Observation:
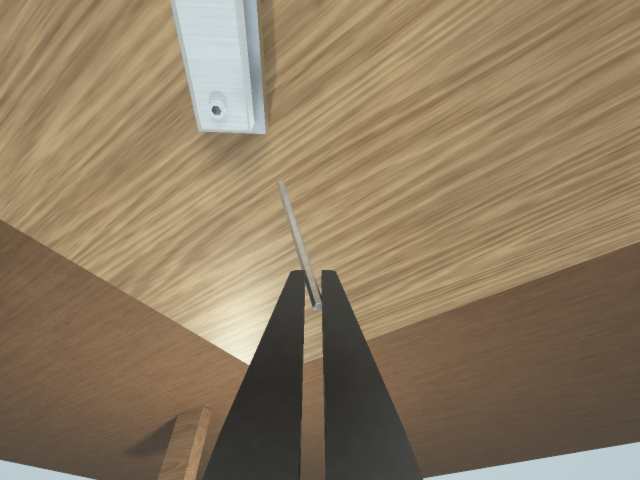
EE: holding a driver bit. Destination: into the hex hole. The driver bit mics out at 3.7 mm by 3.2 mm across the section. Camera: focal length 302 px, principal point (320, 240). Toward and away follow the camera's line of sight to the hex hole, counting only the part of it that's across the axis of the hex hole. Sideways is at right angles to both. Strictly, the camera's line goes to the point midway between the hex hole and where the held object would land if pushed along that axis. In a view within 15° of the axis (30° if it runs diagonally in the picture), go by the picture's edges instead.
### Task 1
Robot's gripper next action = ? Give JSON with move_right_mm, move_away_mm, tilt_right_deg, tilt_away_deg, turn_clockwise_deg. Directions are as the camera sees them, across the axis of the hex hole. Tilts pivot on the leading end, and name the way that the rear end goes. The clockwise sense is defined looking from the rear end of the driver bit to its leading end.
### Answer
{"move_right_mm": -38.1, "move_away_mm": -16.6, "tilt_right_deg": -12, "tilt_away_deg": 7, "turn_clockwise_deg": 2}

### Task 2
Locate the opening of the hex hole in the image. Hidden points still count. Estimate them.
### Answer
(216, 110)

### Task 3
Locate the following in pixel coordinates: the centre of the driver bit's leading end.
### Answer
(280, 183)

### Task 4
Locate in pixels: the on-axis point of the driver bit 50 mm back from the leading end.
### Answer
(300, 248)

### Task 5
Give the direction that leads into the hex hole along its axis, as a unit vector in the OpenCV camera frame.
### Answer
[-0.02, -0.64, 0.76]

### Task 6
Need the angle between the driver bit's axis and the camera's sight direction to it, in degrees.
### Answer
29.4°

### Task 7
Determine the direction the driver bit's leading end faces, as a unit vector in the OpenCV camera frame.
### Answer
[-0.25, -0.62, 0.74]

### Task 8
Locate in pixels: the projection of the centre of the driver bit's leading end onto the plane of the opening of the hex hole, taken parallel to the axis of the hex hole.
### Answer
(281, 176)
